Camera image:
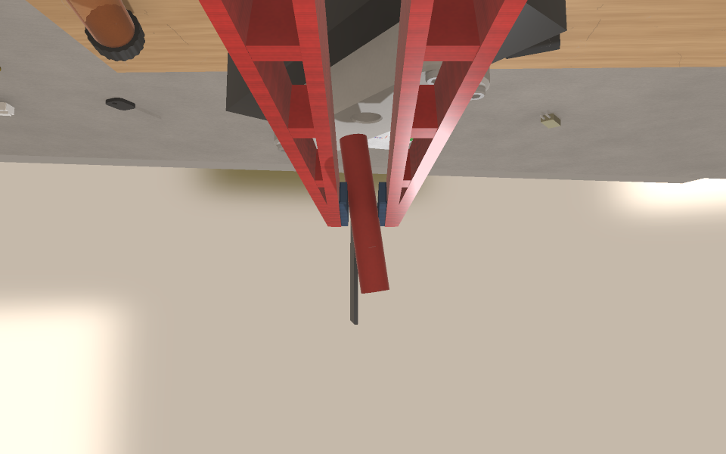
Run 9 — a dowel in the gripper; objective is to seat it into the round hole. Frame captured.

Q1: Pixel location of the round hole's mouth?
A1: (366, 118)

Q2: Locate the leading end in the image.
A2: (353, 138)

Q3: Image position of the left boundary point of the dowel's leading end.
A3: (339, 140)

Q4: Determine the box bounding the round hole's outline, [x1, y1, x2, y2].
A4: [351, 112, 380, 123]

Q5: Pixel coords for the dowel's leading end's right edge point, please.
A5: (366, 136)

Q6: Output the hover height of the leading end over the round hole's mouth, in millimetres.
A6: 5 mm

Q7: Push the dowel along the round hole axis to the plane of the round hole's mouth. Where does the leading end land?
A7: (353, 122)

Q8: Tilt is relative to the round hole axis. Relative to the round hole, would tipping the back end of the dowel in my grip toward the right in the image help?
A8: No

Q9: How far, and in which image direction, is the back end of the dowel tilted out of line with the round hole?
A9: 8.2° to the right

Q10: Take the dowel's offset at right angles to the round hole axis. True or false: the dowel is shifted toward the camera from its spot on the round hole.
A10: False

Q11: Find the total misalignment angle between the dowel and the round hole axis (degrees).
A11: 8.2 degrees
